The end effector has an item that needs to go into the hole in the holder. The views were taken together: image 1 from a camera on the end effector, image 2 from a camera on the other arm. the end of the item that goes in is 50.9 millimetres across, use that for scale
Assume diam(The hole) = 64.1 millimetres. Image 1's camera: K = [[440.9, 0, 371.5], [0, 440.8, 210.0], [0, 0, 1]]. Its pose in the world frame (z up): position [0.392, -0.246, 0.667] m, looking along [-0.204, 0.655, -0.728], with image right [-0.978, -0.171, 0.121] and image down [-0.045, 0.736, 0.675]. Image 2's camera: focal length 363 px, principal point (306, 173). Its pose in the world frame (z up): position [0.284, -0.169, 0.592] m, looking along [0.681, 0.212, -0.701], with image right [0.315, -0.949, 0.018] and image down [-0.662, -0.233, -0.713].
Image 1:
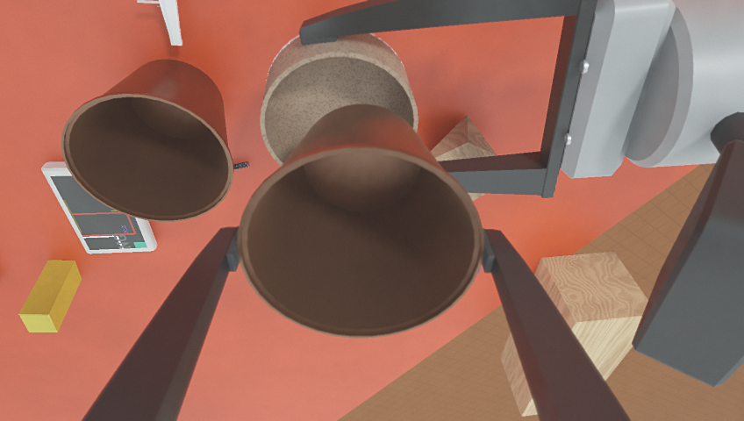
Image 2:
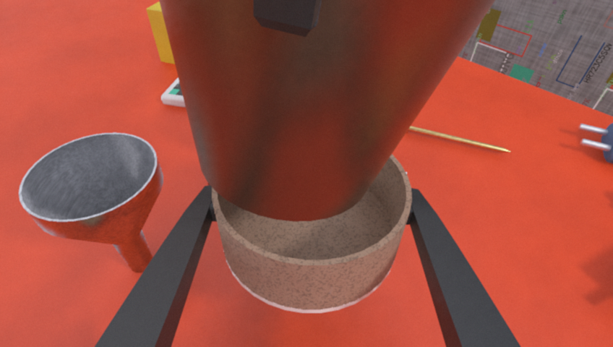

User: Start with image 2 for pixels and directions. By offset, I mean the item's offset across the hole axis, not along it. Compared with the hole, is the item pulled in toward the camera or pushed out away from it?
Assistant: Pulled in

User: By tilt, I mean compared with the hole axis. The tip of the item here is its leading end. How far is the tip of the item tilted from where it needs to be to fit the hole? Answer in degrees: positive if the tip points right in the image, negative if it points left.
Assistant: -9°

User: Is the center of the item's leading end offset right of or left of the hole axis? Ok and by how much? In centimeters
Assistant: Left, 0.79 cm

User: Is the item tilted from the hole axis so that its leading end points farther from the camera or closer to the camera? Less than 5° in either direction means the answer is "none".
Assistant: none

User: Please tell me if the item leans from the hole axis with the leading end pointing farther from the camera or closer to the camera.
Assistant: Closer

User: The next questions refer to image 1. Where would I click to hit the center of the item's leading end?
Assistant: (362, 162)

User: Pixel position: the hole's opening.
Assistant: (340, 128)

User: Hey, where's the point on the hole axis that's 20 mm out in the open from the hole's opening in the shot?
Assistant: (342, 155)

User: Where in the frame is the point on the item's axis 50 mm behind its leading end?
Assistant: (361, 236)

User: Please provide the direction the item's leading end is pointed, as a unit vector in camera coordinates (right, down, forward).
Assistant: [-0.01, -0.57, 0.82]

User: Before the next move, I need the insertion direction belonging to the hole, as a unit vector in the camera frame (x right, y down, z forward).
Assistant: [-0.09, -0.68, 0.73]

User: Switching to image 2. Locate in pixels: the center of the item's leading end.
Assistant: (287, 157)

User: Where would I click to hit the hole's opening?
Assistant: (311, 180)

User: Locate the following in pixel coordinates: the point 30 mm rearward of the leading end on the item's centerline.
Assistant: (304, 62)

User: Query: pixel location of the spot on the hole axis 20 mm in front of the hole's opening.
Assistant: (313, 133)

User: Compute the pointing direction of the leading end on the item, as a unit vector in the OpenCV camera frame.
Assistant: [-0.18, 0.76, 0.63]

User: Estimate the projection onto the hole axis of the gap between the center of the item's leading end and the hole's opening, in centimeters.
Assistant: 1.61 cm

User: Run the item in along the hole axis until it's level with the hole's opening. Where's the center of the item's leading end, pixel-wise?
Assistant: (288, 195)

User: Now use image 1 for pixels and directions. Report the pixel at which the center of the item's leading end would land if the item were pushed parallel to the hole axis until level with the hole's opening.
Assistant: (359, 140)

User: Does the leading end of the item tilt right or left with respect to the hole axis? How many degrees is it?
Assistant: Right, 4°

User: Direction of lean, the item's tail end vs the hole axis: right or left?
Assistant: Left
